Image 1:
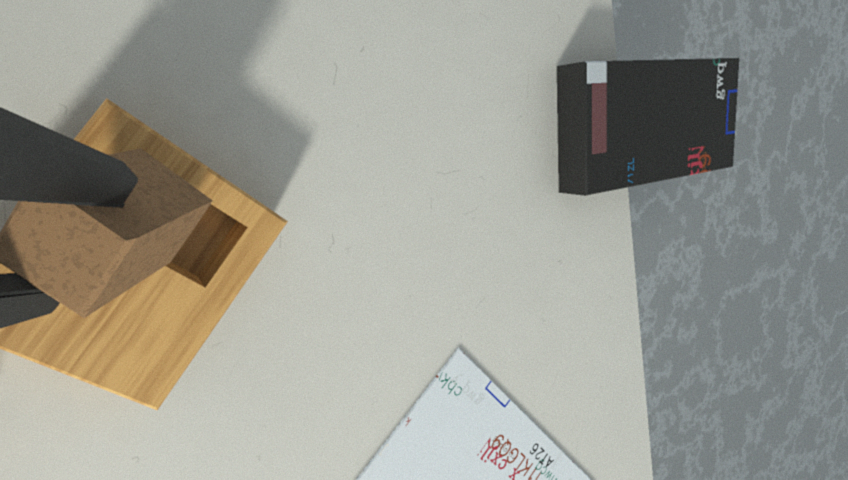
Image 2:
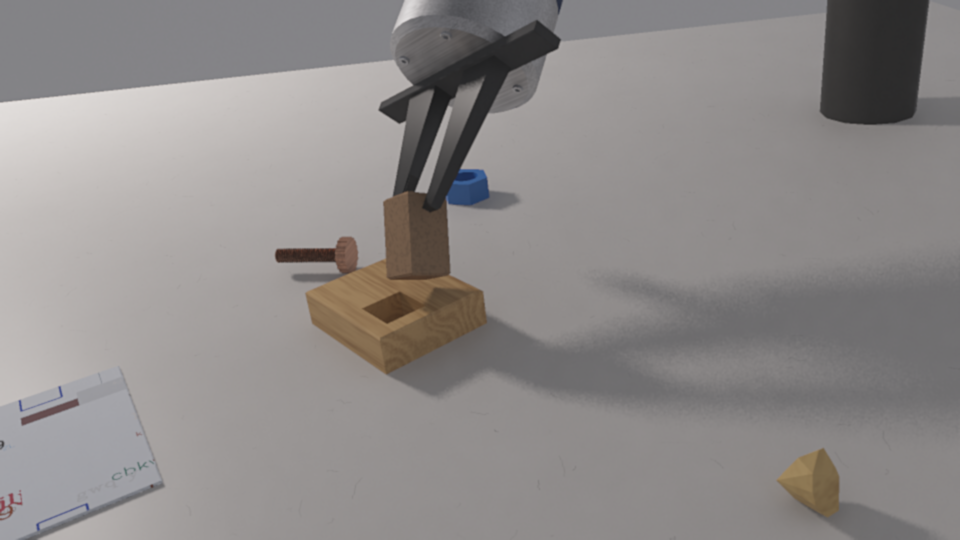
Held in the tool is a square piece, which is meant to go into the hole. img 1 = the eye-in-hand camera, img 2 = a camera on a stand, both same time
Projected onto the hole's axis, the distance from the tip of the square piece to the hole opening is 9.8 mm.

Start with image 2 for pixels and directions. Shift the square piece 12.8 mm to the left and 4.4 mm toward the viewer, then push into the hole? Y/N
No. Swing the square piece's rear end 6 degrees to the left and 32 degrees toward the viewer, pivoting on its tip. Then make that move, and slide it straight in.

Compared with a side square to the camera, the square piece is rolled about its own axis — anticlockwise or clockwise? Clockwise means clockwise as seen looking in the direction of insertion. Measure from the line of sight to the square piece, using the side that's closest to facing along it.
anticlockwise
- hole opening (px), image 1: (194, 238)
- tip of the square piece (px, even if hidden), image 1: (158, 206)
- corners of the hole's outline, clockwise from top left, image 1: (183, 185), (248, 227), (205, 287), (135, 249)
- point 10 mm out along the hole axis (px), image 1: (200, 244)
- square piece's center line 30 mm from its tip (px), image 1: (78, 239)
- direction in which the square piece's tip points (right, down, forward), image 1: [0.02, -0.27, 0.96]
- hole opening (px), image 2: (393, 307)
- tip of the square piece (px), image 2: (418, 277)
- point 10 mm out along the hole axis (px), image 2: (390, 286)
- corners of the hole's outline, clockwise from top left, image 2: (361, 308), (399, 291), (426, 305), (387, 324)
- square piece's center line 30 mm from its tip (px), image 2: (415, 209)
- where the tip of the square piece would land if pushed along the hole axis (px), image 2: (421, 297)
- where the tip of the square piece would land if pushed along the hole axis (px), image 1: (154, 202)
